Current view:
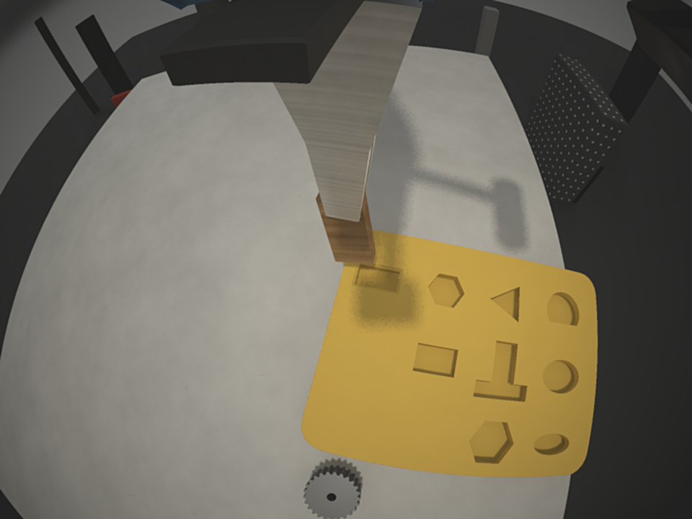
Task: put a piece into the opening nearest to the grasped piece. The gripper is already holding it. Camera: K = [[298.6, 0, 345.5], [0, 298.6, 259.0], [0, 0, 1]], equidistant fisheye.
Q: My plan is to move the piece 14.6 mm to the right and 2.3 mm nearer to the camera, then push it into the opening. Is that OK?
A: No. Swing the piece's tail end 7° to the right and 17° nearer to the camera, pivoting on its tip. Then make that move, and push it straight in.

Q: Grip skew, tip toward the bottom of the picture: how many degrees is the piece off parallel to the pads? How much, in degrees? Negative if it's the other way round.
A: 15

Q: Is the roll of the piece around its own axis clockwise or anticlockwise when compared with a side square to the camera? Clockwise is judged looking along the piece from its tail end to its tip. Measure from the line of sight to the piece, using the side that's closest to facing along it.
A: clockwise

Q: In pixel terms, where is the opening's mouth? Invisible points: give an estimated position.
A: x=377, y=276

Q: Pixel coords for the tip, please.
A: x=355, y=257

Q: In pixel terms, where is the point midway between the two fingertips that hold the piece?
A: x=346, y=205

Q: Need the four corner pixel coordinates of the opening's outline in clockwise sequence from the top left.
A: x=359, y=263, x=400, y=270, x=396, y=291, x=354, y=282

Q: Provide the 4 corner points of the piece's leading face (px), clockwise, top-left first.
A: x=340, y=252, x=374, y=254, x=371, y=264, x=337, y=261

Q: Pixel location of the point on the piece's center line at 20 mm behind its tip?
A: x=350, y=235

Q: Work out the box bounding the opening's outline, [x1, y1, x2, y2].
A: [354, 263, 400, 291]

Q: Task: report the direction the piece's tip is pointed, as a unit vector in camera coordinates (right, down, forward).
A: [0.18, 0.66, 0.72]

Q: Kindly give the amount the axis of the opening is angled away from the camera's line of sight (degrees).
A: 22

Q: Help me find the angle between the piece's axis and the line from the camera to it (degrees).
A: 43

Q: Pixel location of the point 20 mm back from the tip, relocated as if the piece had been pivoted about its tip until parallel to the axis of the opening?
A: x=354, y=242

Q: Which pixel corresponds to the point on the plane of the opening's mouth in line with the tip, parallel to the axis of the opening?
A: x=357, y=274
